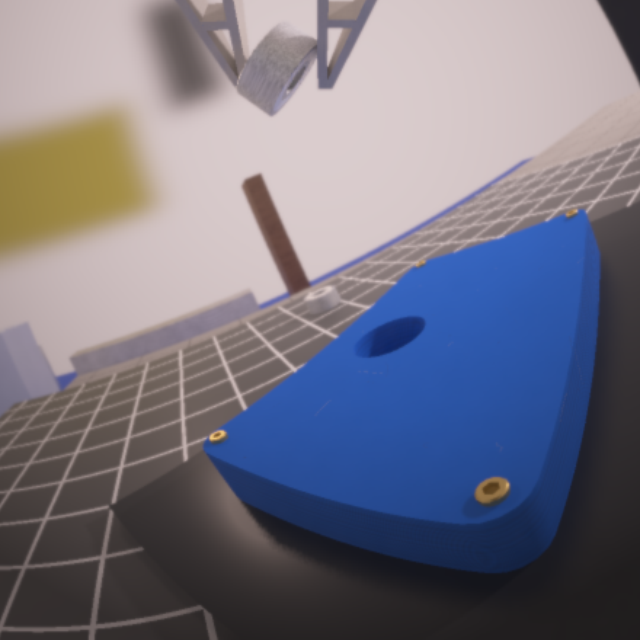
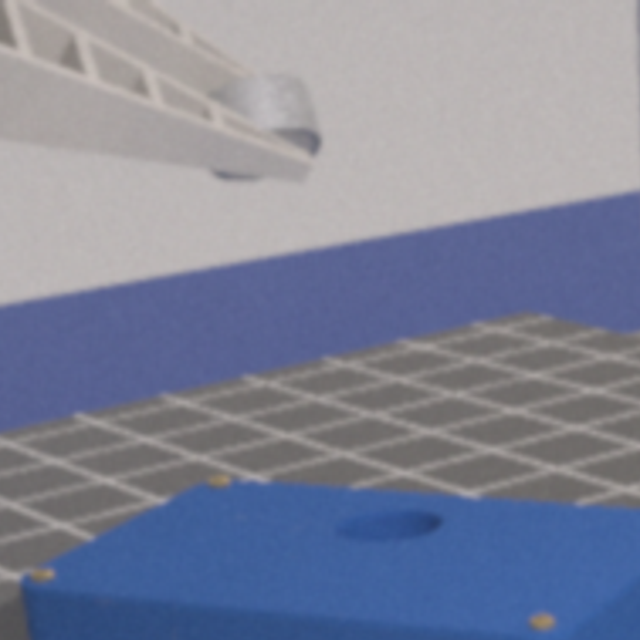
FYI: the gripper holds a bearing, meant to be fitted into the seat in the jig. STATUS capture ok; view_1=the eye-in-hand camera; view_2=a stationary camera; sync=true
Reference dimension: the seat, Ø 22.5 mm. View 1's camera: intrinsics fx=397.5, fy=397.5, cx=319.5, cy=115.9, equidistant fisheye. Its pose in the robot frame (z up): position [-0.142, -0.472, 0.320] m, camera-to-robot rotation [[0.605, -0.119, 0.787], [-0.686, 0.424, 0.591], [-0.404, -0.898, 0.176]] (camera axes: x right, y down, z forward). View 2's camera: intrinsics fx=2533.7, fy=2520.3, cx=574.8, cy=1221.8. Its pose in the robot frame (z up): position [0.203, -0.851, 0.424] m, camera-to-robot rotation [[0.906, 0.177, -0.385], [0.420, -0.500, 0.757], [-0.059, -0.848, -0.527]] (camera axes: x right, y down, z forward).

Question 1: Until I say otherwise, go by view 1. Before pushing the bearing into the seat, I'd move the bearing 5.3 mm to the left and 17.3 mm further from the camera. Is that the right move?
No. Tilt the bearing's rear end 31° to the right and 5° further from the camera, pivoting on its bottom. Then make that move, and slide it straight in.
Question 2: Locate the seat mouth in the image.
(389, 336)
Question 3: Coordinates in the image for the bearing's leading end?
(296, 80)
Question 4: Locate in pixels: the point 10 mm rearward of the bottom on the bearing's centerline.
(263, 57)
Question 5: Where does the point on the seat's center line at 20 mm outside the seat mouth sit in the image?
(362, 277)
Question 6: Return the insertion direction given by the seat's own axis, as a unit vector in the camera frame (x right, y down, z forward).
[0.40, 0.90, -0.18]
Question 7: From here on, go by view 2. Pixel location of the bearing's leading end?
(265, 154)
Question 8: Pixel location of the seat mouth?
(388, 525)
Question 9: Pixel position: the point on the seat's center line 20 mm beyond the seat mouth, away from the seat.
(378, 427)
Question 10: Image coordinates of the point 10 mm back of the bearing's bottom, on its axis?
(251, 102)
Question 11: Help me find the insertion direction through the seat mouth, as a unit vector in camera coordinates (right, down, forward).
[0.06, 0.85, 0.53]
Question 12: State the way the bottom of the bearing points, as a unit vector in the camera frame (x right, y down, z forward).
[0.25, 0.97, 0.04]
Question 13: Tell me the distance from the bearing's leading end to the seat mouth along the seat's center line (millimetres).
74.1
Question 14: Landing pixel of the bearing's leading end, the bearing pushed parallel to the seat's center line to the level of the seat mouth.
(310, 543)
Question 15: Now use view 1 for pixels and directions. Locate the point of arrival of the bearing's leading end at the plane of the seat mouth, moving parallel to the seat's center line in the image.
(418, 350)
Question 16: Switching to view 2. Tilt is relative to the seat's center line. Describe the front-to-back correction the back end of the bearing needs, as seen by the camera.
Leaning toward the camera
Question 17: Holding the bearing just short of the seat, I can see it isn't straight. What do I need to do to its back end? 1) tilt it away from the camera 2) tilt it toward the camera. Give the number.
2
